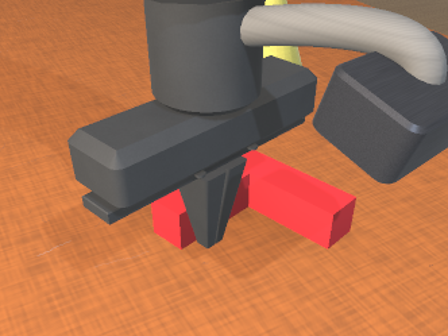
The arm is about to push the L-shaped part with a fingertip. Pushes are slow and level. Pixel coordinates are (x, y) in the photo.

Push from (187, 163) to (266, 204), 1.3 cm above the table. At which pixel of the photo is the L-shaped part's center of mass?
(251, 197)

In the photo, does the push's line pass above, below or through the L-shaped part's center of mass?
Through it

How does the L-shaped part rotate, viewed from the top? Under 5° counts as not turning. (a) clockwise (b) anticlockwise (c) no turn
c
